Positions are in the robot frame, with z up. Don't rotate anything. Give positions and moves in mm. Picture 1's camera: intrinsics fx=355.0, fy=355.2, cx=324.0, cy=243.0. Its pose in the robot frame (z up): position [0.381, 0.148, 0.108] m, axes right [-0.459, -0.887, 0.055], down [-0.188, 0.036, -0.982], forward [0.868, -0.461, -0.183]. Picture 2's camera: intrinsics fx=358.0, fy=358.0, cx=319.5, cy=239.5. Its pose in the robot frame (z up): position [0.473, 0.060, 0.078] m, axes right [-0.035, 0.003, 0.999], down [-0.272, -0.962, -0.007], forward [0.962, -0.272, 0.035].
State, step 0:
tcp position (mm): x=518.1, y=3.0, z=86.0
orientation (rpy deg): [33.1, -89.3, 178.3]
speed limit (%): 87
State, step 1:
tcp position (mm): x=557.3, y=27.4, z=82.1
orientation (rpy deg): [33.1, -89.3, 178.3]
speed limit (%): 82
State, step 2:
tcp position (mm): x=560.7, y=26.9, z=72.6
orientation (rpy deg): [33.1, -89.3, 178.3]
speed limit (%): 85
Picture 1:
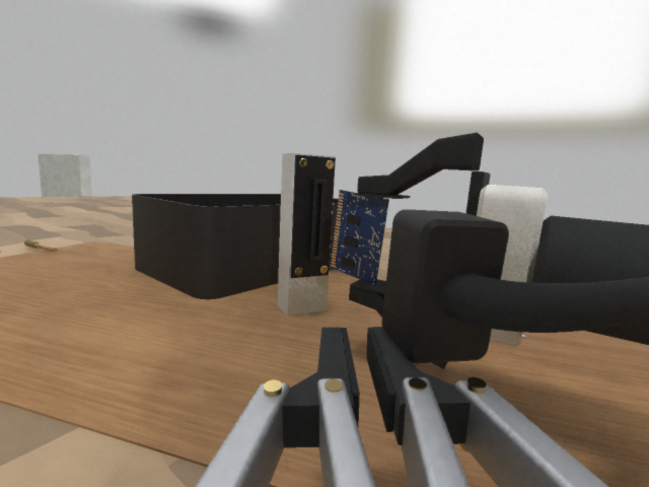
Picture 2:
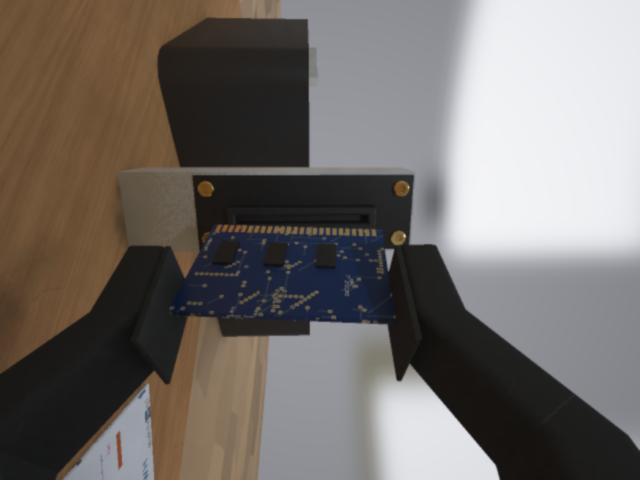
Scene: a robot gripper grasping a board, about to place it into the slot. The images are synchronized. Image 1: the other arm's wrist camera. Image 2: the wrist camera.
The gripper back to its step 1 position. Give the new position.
x=557.3, y=27.4, z=82.1
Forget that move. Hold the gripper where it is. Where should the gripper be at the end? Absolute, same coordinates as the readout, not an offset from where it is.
x=560.7, y=26.9, z=72.6
